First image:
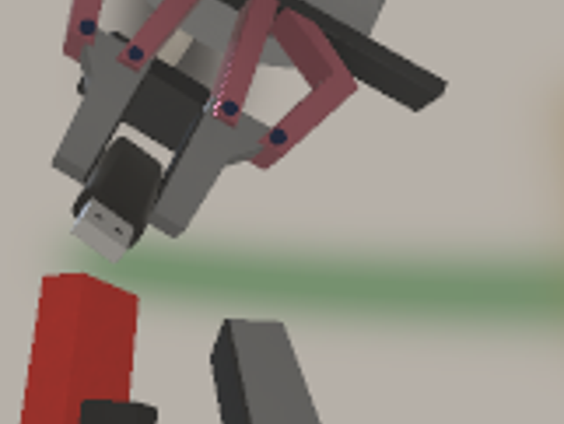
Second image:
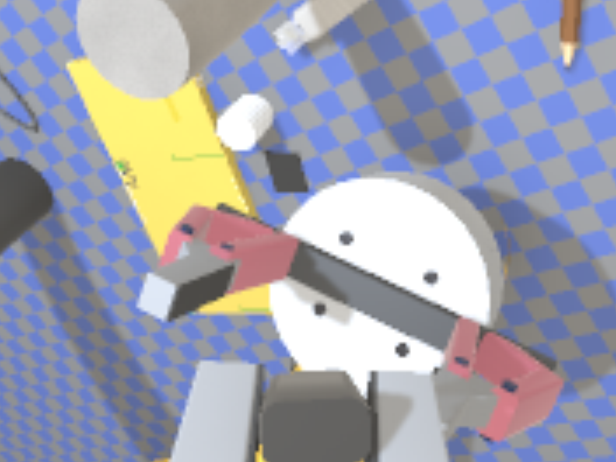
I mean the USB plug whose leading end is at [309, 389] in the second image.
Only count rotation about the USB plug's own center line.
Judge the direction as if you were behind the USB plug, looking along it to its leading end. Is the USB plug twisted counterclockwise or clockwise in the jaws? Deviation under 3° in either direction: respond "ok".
Counterclockwise
